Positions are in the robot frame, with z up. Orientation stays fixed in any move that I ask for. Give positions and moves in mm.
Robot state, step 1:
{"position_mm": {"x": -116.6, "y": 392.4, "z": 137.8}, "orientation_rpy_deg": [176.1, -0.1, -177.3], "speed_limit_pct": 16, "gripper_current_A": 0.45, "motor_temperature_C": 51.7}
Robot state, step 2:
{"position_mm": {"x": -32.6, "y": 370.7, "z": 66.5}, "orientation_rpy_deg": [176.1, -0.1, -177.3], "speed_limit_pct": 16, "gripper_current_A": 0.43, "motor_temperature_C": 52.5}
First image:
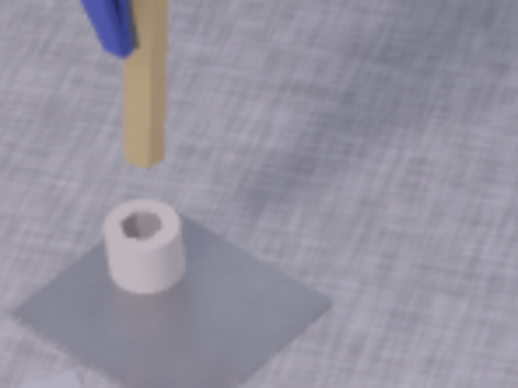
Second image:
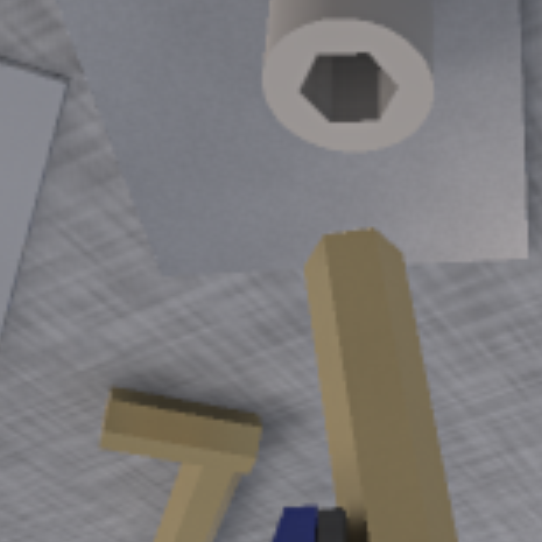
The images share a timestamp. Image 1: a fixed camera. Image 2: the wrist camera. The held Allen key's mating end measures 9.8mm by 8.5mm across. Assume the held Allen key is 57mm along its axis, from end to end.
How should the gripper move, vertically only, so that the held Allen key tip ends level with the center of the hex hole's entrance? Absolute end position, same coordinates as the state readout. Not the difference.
{"x": -32.6, "y": 370.7, "z": 45.6}
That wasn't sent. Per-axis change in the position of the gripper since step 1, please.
{"x": 84.0, "y": -21.7, "z": -71.3}
